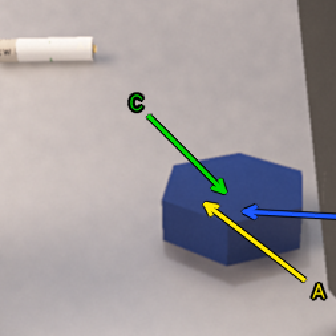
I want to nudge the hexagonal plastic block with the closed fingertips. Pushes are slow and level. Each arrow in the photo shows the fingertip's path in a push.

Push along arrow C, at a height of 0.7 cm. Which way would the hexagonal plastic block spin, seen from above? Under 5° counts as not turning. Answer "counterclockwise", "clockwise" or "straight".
straight
